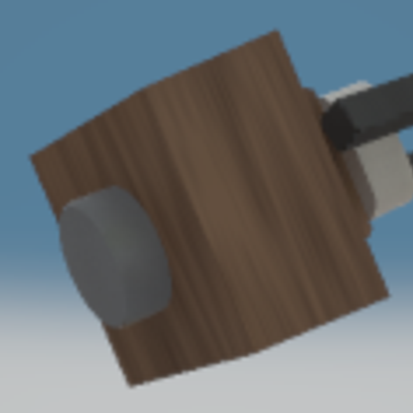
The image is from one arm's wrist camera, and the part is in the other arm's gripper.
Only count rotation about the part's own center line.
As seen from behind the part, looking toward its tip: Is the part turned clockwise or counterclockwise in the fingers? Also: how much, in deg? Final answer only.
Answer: Counterclockwise, 17.2 deg
